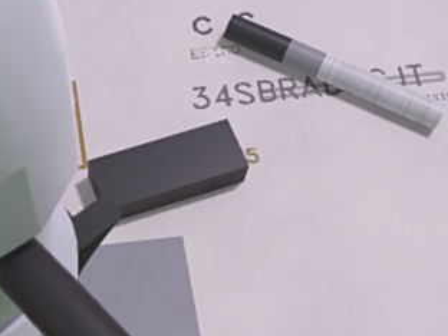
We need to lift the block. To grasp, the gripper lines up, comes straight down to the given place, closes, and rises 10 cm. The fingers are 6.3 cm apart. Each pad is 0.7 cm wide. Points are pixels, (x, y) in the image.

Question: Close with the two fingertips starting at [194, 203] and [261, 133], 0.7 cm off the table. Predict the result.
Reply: It slips out as the fingers close.
